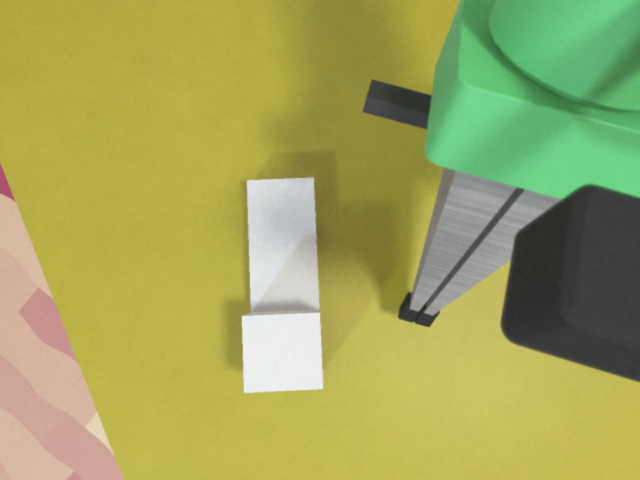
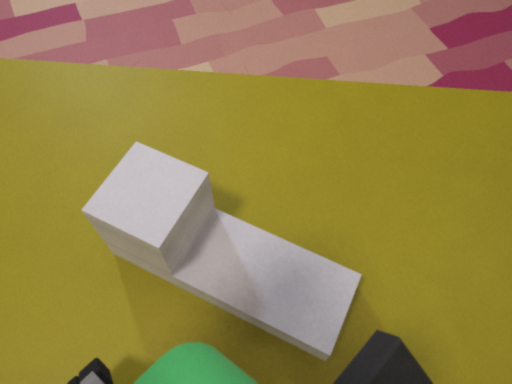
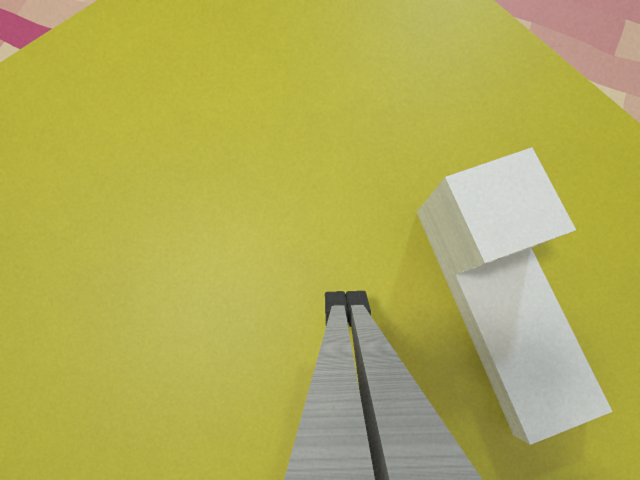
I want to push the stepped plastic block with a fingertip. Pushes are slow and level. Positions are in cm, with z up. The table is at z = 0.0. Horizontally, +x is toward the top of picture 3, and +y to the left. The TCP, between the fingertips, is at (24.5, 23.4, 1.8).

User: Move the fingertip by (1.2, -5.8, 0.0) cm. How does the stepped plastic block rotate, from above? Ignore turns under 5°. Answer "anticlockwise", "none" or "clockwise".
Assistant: none

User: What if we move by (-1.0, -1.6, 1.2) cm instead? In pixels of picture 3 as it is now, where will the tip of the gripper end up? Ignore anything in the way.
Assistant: (390, 323)

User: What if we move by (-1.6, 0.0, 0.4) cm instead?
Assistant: (346, 339)

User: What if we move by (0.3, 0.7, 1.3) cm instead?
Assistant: (329, 289)
